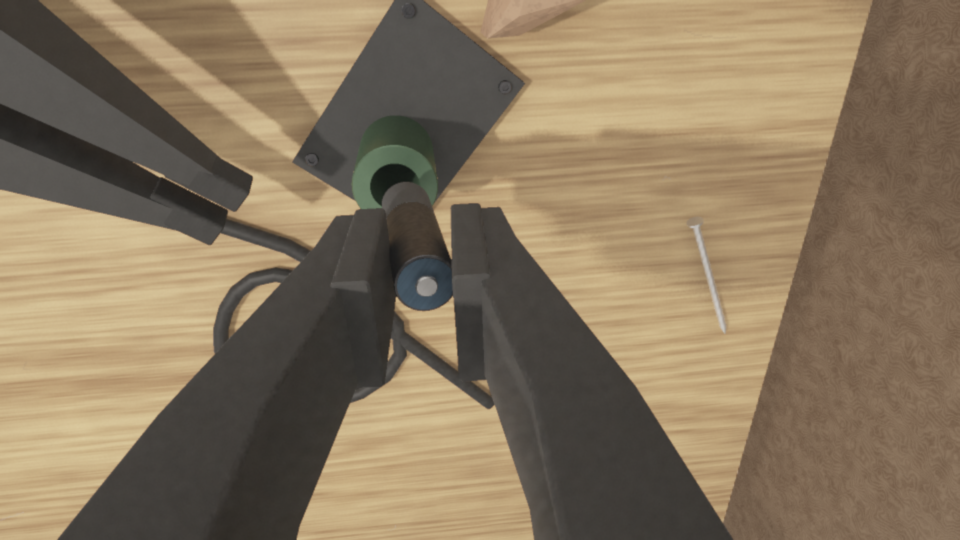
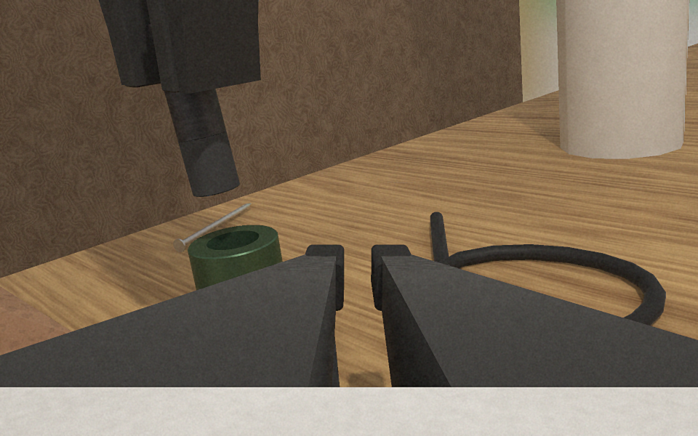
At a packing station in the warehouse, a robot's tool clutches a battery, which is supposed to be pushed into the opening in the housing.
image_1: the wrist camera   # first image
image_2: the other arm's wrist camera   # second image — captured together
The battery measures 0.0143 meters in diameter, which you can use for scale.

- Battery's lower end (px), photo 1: [406, 204]
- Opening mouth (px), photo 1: [395, 187]
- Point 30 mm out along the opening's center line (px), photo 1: [393, 226]
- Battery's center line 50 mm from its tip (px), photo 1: [426, 284]
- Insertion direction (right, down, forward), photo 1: [-0.11, -0.48, 0.87]
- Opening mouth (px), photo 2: [232, 240]
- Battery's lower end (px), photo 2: [216, 190]
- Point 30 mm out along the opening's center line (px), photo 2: [214, 143]
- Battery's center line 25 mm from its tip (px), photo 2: [194, 108]
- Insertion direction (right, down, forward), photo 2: [0.12, 0.94, 0.31]
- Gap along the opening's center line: 15.4 mm
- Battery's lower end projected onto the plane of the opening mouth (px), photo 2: [226, 238]
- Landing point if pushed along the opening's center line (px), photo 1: [405, 186]

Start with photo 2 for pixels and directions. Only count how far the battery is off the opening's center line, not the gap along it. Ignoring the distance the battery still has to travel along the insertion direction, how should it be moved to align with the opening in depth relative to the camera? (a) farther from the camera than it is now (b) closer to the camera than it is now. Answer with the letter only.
b

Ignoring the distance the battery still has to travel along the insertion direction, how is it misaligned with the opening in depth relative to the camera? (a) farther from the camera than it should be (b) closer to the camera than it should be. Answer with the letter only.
a

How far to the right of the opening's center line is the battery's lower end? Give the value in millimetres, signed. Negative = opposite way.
-1.8

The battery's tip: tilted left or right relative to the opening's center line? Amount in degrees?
Right, 3.6°

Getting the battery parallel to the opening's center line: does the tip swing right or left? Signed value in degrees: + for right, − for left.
-3.6

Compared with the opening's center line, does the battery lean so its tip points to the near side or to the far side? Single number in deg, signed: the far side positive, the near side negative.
-3.9

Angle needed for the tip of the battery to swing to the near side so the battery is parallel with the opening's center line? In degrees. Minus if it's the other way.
-3.9

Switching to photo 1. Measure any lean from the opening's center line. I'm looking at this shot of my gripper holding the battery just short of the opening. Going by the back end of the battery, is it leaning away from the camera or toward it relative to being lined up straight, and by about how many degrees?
Toward the camera, 1.8°

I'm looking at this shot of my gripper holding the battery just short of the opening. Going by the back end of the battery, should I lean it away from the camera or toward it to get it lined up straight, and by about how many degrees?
Away from the camera, 1.8°
